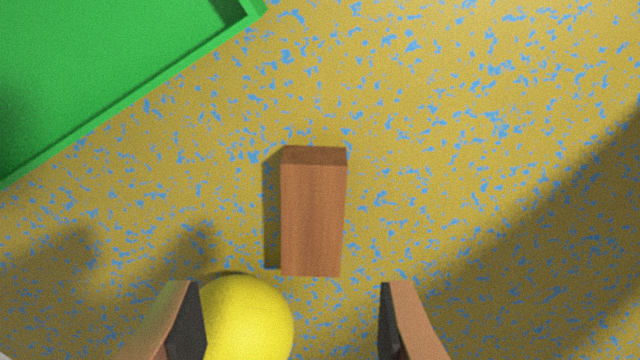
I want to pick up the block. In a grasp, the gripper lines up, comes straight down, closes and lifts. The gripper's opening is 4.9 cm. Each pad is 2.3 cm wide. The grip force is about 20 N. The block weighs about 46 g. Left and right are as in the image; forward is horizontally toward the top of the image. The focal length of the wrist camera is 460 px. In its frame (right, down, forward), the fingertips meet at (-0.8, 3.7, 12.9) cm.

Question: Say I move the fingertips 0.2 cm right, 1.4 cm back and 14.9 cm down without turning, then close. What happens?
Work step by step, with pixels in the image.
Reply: Open fingertips: (270, 146) and (354, 146)
Their height above the table: 0.9 cm
Way in: clear.
The fingers overlap it by 1.8 cm from their tips.
Width at the pads: 3.6 cm
Once gripped, the pads press on it head-on.
Weight: about 46 g
Center of mass: (312, 212), 3.7 cm horizontally from the middle of where it's gripped
The pads can hold that.
Answer: It's held firmly, and lifts cleanly.
